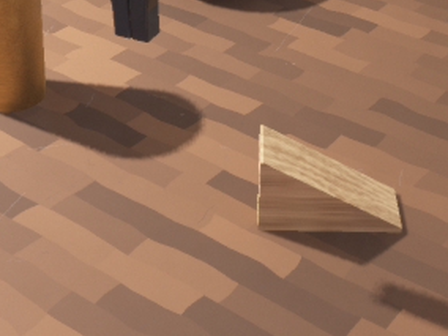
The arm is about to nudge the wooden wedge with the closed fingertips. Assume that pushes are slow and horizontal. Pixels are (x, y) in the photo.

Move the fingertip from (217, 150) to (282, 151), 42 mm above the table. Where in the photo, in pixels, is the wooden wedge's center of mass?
(309, 189)

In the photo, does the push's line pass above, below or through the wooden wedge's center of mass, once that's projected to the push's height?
Through it

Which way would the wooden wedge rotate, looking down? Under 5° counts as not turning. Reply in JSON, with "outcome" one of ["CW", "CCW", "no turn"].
{"outcome": "no turn"}
